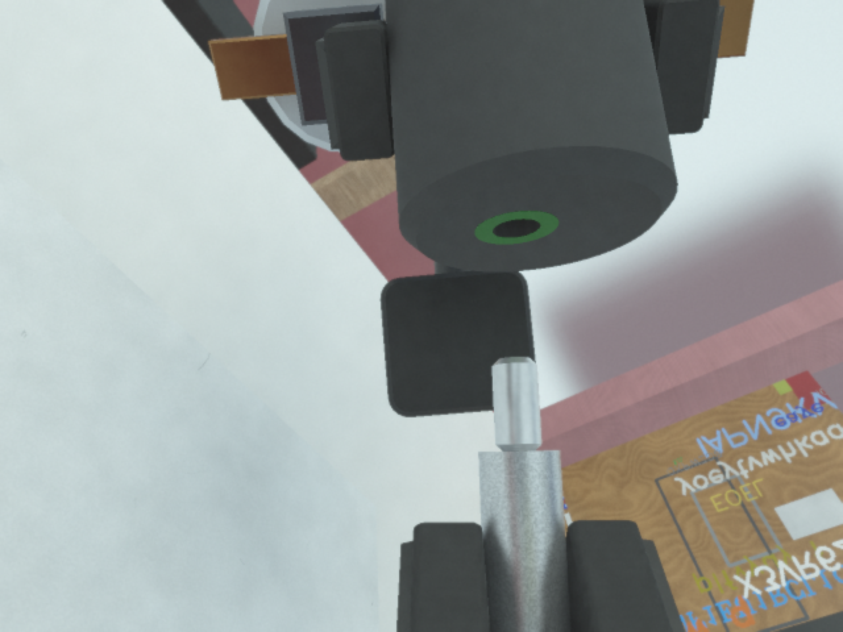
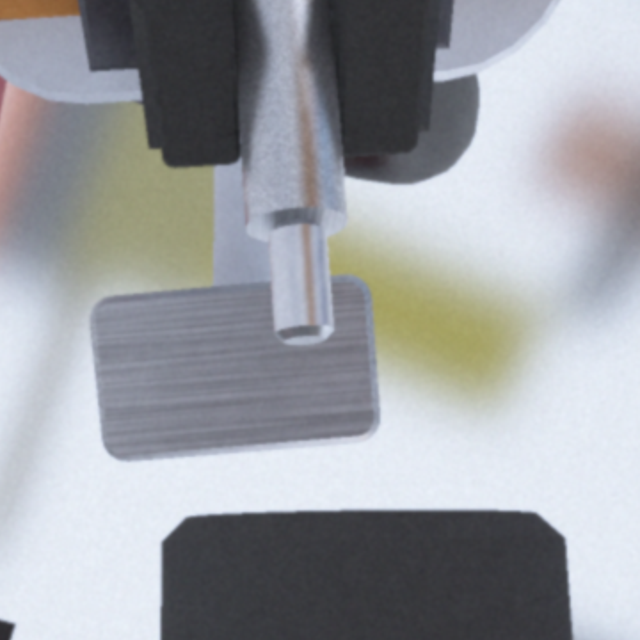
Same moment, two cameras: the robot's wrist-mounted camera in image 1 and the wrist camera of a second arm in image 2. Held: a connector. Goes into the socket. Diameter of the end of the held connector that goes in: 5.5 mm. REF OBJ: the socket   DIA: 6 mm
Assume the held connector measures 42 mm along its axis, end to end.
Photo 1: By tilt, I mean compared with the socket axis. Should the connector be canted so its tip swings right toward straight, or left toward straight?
Left

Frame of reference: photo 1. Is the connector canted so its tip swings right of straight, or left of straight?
Right

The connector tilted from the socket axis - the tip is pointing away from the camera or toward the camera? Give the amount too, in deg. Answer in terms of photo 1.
Toward, 2°

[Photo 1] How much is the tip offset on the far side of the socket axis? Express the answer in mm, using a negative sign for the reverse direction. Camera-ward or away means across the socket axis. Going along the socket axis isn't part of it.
2

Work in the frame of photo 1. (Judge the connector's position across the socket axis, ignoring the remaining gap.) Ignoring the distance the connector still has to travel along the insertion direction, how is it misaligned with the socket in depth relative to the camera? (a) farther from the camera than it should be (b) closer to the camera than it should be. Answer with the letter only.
a
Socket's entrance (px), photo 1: (516, 228)
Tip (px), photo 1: (514, 359)
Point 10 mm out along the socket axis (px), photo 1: (525, 305)
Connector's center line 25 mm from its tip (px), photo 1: (525, 577)
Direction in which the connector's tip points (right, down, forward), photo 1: [-0.02, -0.98, 0.22]
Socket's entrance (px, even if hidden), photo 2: (325, 517)
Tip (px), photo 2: (304, 340)
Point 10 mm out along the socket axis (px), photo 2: (323, 409)
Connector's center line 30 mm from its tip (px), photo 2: (283, 37)
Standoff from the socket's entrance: 16 mm
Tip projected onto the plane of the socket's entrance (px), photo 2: (308, 516)
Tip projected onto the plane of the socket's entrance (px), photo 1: (500, 236)

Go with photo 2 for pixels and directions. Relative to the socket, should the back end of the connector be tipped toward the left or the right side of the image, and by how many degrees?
Toward the right side, 3 degrees

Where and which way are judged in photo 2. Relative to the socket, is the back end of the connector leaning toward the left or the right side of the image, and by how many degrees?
Toward the left side, 3 degrees
